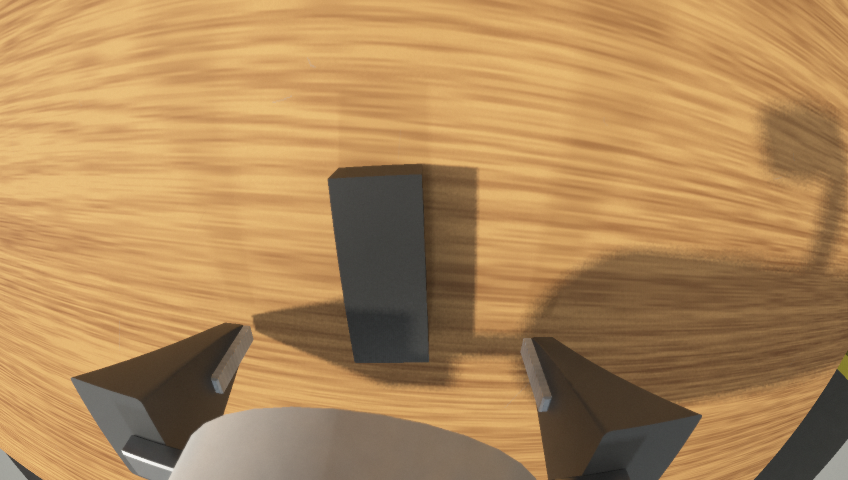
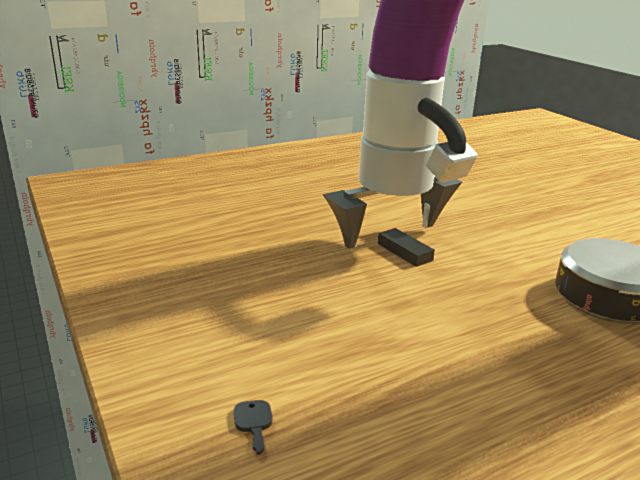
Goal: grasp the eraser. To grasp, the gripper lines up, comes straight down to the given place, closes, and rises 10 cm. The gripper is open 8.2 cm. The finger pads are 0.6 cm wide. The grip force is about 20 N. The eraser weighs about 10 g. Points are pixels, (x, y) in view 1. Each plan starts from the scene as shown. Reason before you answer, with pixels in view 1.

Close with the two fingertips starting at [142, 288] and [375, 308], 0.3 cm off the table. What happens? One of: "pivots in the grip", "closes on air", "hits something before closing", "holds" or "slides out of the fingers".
Way in: a finger hits the eraser at [379, 317].
Answer: hits something before closing

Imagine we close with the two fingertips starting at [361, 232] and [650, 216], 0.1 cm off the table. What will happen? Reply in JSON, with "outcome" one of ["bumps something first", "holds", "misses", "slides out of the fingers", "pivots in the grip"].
Way in: a finger hits the eraser at [348, 258].
Answer: {"outcome": "bumps something first"}

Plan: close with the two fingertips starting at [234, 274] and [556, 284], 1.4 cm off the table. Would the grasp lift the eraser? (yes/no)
Way in: clear.
Between the pads: nothing. They close 0.2 cm short of it.
Answer: no
